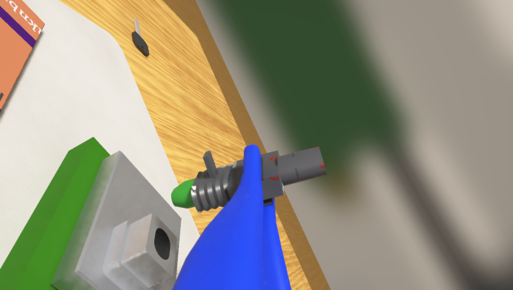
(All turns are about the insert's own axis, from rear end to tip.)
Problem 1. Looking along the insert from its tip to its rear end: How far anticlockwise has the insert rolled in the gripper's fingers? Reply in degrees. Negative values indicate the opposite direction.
9
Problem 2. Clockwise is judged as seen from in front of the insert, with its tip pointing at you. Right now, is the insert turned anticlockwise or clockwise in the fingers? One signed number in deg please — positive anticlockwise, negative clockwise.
9
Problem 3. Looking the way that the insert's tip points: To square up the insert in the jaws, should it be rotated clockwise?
No
